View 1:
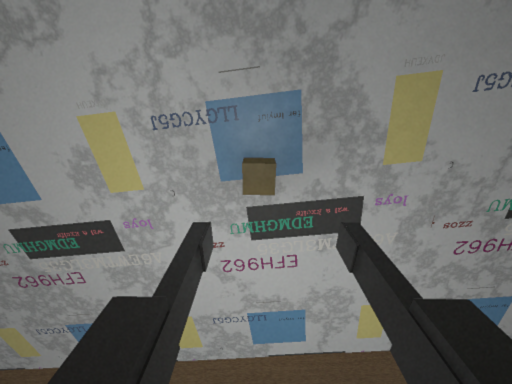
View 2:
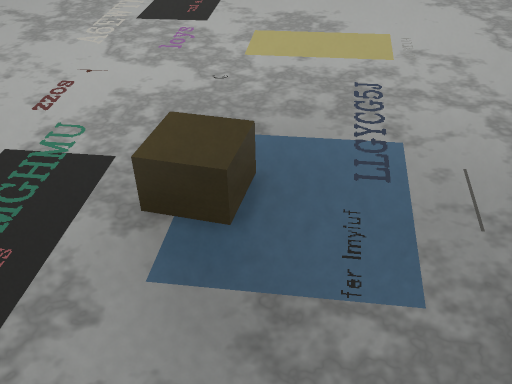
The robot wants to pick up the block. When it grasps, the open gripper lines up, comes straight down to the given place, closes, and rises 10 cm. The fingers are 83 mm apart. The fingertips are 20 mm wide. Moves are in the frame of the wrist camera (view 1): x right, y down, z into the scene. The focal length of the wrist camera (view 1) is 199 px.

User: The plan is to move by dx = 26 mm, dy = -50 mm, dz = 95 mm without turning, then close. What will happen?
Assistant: A finger hits the block on the way in.

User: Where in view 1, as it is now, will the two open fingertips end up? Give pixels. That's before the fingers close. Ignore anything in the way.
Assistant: (253, 173) and (326, 173)

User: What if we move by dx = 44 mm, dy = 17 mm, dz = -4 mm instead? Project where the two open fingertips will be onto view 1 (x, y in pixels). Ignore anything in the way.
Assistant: (278, 261) and (407, 262)

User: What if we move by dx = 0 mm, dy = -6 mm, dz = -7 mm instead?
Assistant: (210, 227) and (342, 228)

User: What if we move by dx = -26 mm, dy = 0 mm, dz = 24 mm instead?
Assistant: (185, 227) and (291, 227)

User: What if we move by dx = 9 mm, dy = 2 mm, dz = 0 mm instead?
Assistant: (226, 237) and (351, 238)

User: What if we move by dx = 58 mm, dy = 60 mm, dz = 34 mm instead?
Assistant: (291, 296) and (390, 297)

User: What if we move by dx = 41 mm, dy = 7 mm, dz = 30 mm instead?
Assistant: (270, 235) and (372, 235)

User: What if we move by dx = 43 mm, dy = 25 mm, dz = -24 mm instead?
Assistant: (281, 289) and (436, 291)

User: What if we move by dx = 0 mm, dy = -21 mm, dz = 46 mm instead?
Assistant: (223, 199) and (316, 199)
